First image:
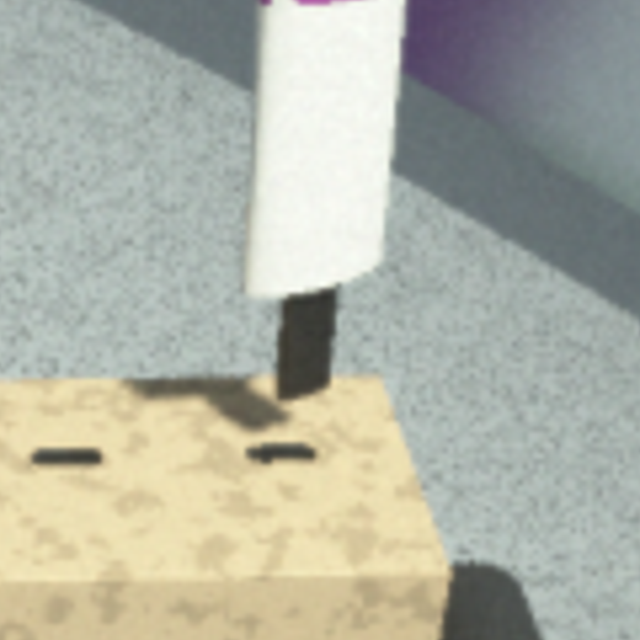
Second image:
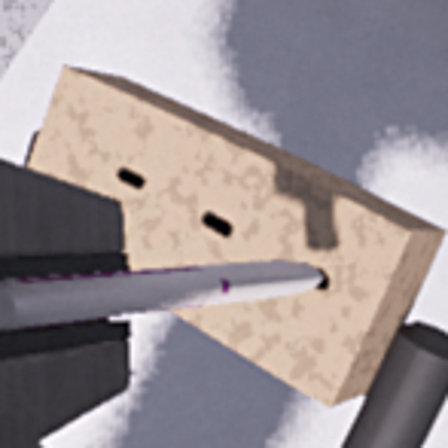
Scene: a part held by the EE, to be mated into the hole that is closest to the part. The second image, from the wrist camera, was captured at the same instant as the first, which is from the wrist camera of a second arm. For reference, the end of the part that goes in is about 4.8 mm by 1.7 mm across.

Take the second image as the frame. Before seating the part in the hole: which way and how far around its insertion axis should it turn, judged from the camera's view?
clockwise 28°
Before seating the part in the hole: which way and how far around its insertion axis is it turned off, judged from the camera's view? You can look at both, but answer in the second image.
counterclockwise 28°
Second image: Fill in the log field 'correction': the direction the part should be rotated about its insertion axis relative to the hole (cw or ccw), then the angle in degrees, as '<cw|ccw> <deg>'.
cw 28
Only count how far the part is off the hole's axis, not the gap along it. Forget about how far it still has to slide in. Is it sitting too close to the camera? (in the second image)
Yes
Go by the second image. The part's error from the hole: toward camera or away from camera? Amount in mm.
Toward camera, 1.7 mm.
